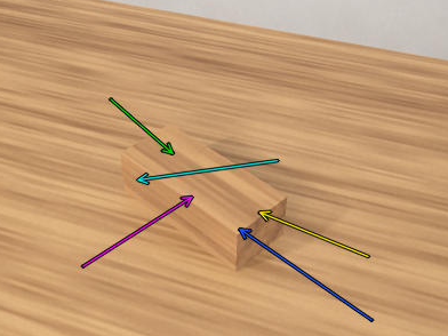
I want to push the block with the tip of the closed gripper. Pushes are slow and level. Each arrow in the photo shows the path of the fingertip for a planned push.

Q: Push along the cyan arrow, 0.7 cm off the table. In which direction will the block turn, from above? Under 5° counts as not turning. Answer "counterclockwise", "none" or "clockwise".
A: counterclockwise
